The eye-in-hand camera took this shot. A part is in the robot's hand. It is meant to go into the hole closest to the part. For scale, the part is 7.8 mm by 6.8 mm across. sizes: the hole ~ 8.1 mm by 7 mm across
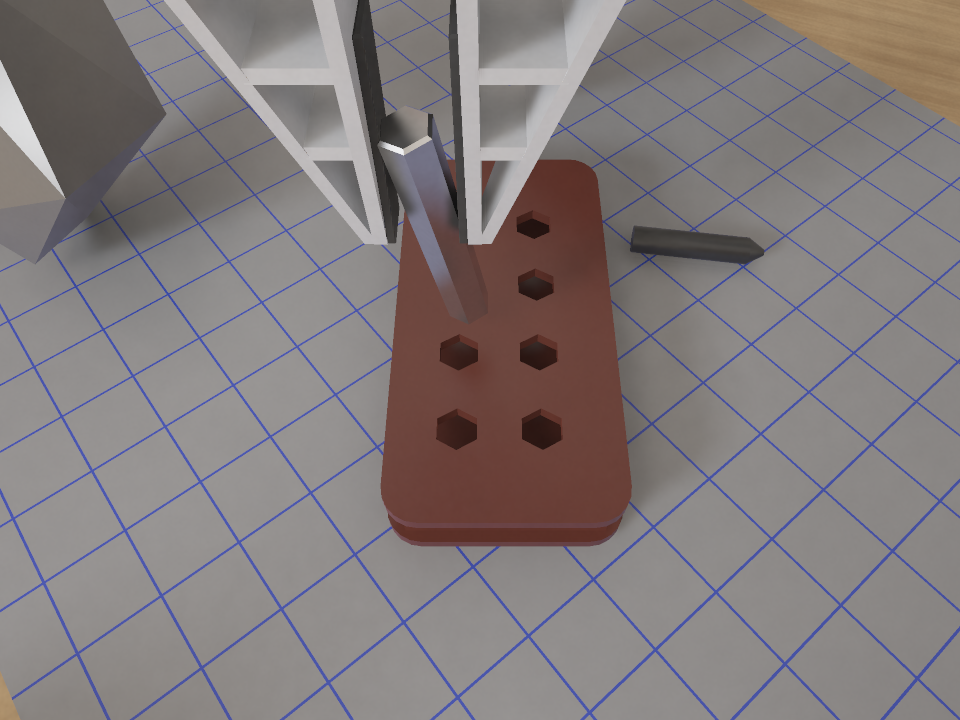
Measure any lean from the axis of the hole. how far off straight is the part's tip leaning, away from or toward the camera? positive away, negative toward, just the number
+8°

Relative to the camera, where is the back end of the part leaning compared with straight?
Toward the camera

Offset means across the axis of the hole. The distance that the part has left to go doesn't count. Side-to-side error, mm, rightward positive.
2.3 mm

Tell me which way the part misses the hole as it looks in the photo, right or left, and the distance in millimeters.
Right, 2.3 millimeters

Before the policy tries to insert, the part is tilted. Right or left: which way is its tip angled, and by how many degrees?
Right, 9 degrees

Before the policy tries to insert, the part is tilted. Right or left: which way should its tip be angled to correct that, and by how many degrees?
Left, 9 degrees

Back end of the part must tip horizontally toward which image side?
Right

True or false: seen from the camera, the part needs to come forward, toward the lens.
True

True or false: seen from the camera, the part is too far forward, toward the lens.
False

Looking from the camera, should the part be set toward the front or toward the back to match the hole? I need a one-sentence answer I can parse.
It should be set toward the front.
